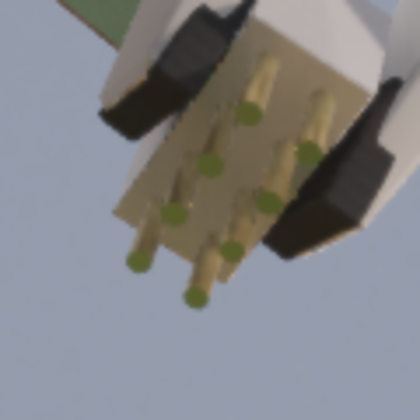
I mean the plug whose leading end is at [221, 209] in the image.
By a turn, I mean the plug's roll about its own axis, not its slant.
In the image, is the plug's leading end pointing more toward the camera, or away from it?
Toward
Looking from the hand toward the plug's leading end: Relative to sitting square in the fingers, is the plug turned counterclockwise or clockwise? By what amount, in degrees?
Clockwise, 5.5 degrees
